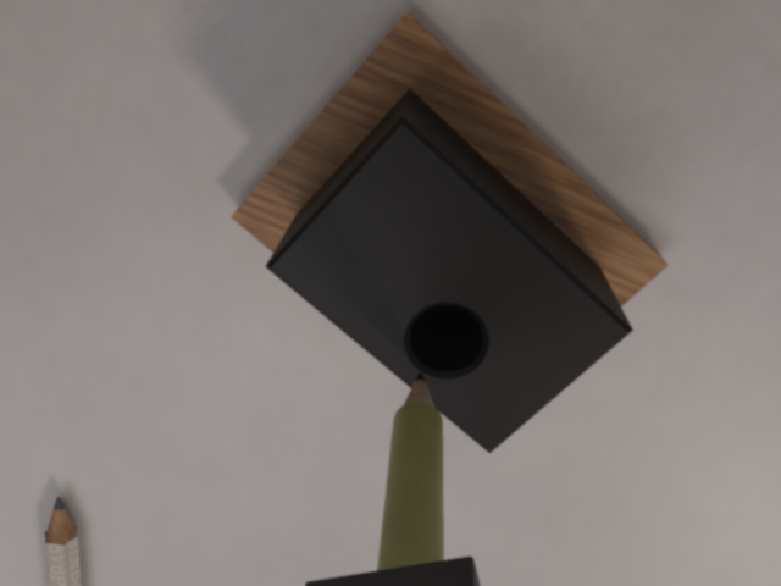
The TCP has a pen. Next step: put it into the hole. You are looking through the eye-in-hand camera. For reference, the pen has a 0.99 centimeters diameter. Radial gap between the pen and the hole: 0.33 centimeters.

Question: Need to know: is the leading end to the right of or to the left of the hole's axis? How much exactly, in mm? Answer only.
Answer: Left, 5.6 mm

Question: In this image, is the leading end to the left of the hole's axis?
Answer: Yes

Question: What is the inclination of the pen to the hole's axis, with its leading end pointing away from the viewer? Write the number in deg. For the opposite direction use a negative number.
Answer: 1

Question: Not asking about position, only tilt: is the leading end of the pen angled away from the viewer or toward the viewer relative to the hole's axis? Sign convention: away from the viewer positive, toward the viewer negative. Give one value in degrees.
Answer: 1

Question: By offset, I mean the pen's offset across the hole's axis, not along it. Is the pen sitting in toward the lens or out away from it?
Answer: out

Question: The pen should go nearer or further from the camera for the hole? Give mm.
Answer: Nearer, 7.2 mm.

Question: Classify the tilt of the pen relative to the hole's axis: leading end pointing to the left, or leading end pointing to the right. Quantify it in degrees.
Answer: 0°
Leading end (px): [420, 374]
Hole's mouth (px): [446, 341]
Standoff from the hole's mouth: 2.6 mm
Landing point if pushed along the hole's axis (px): [420, 369]
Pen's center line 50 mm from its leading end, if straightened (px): [412, 518]
